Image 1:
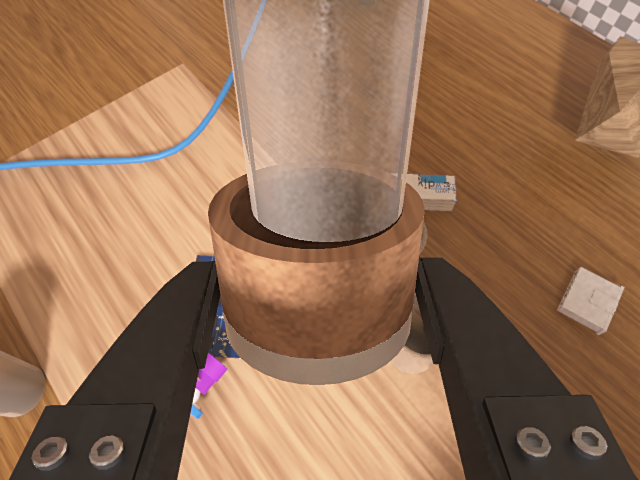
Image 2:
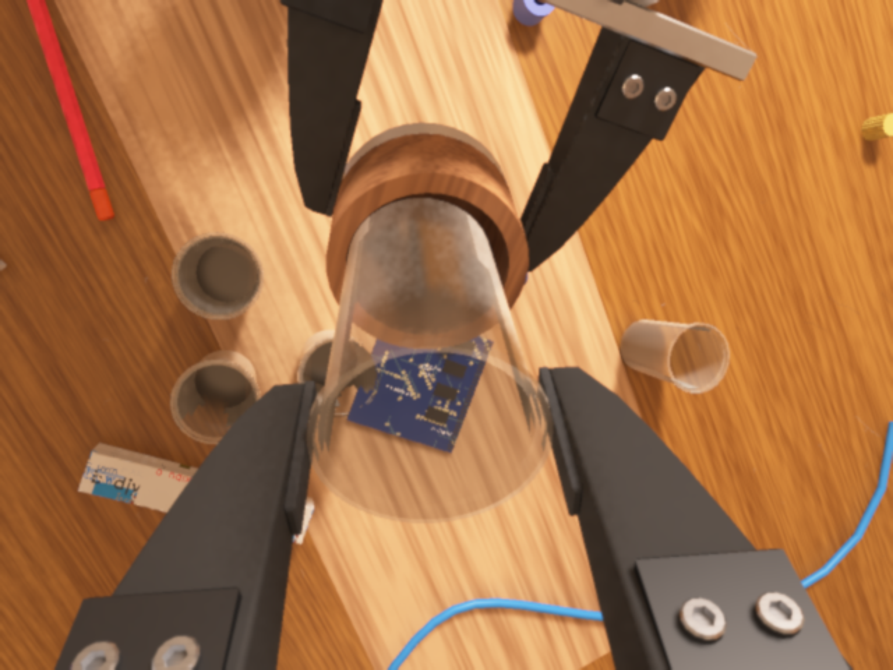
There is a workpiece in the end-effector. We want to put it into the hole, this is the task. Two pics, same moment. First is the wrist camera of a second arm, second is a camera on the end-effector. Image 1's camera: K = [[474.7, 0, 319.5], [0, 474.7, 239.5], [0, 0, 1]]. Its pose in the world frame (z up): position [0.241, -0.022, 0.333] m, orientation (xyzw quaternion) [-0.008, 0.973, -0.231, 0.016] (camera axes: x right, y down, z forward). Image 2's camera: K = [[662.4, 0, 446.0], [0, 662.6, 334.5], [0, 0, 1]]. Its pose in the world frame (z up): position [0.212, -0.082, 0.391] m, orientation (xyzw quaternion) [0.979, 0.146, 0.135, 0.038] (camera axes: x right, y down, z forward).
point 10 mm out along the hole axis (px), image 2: x=430, y=293
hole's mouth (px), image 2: x=428, y=269
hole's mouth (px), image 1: x=316, y=202
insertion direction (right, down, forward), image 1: [0.01, 0.85, 0.53]
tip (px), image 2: x=419, y=264
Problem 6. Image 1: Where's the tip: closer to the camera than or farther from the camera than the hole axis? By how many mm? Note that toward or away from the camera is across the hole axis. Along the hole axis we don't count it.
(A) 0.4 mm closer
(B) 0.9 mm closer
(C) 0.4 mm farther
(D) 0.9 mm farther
B
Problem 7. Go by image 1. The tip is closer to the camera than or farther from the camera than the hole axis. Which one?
closer
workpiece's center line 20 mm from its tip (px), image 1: x=326, y=106
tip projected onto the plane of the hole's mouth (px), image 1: x=326, y=204
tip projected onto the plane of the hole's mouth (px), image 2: x=419, y=262
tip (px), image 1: x=326, y=201
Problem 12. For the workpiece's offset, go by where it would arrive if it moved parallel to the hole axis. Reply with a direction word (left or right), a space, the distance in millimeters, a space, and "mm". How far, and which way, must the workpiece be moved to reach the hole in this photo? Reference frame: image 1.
left 2.3 mm
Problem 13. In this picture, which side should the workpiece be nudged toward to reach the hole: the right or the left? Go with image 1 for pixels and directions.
It should be nudged toward the left.
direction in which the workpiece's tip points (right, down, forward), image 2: [-0.06, -0.59, 0.80]
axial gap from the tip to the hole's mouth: 0.5 mm
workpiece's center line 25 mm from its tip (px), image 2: x=424, y=330
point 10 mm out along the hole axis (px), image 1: x=315, y=157
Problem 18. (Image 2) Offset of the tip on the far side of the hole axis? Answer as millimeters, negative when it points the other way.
-1.7
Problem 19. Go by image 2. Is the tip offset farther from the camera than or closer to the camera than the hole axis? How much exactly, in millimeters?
1.7 mm closer
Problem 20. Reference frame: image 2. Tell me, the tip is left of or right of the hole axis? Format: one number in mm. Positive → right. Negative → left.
-1.7
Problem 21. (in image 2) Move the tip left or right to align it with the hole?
right
